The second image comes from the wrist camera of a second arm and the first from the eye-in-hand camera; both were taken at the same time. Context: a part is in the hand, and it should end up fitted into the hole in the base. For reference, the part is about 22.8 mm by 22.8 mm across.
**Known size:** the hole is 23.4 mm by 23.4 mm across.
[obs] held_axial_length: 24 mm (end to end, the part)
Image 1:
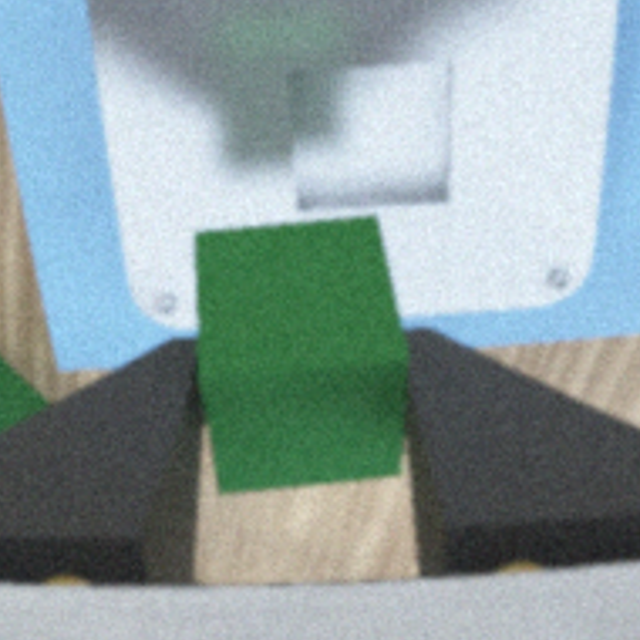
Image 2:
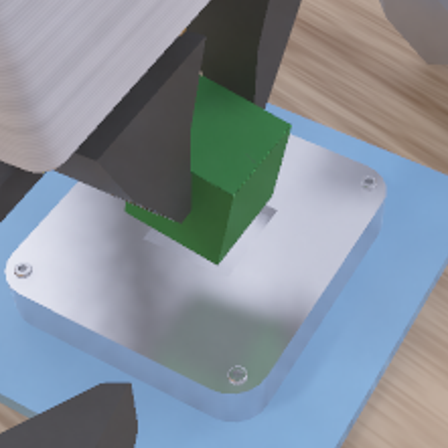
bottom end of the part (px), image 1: [289, 286]
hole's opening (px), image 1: [372, 139]
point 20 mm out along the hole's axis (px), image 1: [386, 212]
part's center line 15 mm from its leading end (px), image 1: [300, 374]
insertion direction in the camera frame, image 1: [-0.01, -0.52, 0.85]
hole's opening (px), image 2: [211, 224]
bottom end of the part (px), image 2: [200, 204]
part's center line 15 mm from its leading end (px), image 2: [208, 159]
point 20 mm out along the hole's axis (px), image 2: [206, 168]
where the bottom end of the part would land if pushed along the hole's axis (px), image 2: [206, 274]
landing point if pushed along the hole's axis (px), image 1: [284, 186]

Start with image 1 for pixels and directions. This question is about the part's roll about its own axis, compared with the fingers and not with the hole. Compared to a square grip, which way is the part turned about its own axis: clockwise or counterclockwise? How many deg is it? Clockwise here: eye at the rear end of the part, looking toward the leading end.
0.7° clockwise

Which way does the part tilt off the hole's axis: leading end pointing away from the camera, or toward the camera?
toward

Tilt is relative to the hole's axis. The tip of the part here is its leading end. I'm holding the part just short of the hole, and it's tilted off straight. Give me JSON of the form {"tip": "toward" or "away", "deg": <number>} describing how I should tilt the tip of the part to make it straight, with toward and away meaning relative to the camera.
{"tip": "away", "deg": 10.0}

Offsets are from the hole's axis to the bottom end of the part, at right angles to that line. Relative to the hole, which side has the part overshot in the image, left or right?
Left

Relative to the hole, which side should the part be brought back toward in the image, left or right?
Right

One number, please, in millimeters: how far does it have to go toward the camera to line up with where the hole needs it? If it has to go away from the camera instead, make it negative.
+6.1 mm

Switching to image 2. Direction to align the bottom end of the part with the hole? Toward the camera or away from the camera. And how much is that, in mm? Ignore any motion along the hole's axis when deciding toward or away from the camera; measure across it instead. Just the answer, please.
14.9 mm away
